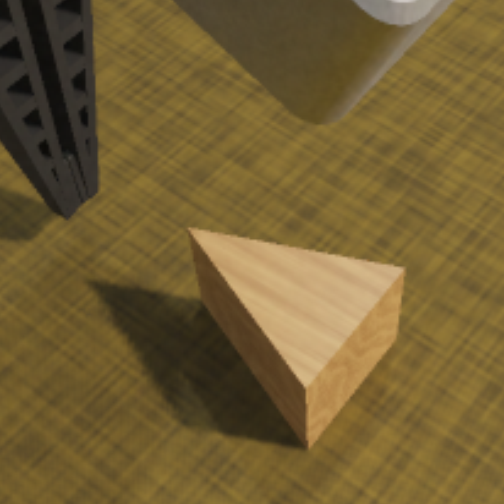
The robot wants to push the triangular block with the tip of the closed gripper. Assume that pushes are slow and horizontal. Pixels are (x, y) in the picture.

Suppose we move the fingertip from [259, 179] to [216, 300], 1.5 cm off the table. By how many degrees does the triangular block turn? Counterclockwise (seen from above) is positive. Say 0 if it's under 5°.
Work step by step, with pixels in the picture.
In the picture, it goes mostly down.
The center of mass is at [299, 328].
The push's line passes left of the center of mass.
Pushing down, left of the center of mass, turns it counterclockwise.
Answer: 33
